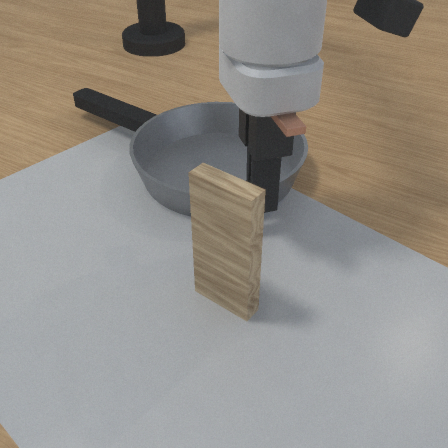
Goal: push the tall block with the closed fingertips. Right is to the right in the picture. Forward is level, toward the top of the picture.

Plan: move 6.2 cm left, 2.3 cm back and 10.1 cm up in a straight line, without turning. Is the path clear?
Yes.
